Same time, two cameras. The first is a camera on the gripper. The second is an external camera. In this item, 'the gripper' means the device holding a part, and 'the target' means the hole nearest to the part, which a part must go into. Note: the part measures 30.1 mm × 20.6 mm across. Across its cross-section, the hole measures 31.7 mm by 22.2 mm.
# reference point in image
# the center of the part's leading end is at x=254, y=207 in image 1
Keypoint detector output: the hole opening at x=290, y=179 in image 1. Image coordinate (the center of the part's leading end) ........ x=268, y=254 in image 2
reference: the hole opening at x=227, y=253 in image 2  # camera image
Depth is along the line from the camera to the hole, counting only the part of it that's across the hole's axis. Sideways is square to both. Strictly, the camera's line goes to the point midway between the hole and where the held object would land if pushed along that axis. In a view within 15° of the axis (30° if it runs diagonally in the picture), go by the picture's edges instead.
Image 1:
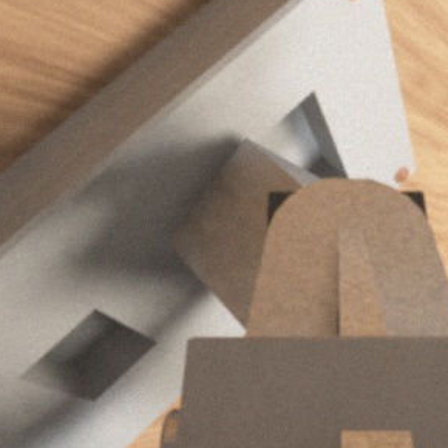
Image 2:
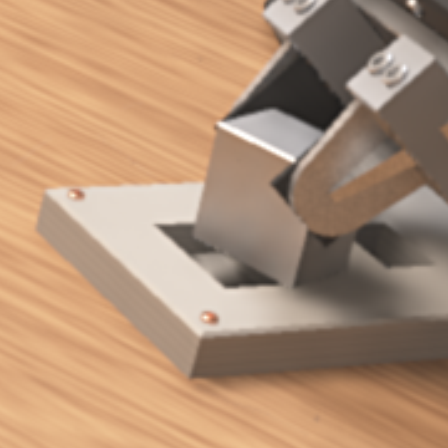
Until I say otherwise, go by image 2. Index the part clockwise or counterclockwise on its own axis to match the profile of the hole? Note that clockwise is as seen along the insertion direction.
Clockwise
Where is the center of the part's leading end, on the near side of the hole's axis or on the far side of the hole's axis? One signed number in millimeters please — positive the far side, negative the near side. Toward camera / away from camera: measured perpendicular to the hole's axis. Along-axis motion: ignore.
3
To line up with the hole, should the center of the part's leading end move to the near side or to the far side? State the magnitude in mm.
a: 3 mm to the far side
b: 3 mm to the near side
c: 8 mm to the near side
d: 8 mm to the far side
b
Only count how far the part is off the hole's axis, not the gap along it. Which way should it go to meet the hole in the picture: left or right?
Left
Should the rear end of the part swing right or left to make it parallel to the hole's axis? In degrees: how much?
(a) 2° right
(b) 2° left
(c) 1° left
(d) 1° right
a
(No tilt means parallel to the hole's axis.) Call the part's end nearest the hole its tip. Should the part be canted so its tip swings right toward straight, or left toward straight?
Left
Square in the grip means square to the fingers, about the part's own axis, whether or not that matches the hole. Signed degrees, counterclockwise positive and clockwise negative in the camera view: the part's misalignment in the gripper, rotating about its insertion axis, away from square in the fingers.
32°
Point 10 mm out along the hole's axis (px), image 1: x=326, y=211
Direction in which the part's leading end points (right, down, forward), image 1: [-0.66, -0.56, 0.50]
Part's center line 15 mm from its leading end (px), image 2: x=282, y=195
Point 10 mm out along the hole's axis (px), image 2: x=238, y=215
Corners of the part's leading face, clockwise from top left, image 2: x=191, y=236, x=246, y=220, x=345, y=271, x=291, y=289
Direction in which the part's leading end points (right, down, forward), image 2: [-0.15, 0.87, 0.47]
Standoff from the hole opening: 1 mm
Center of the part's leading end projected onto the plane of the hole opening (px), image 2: x=266, y=259
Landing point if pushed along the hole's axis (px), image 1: x=249, y=202
